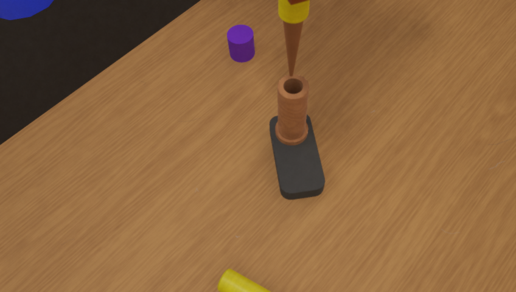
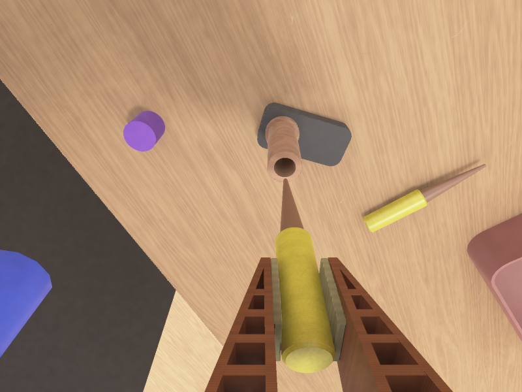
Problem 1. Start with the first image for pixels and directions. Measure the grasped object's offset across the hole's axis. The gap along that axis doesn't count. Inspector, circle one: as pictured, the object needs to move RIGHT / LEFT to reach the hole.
Right

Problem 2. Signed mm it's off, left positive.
1.5 mm

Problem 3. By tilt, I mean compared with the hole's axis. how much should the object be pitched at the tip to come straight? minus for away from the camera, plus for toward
+2°

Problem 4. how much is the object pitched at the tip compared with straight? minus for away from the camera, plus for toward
-2°

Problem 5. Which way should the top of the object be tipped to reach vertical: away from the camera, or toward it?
away
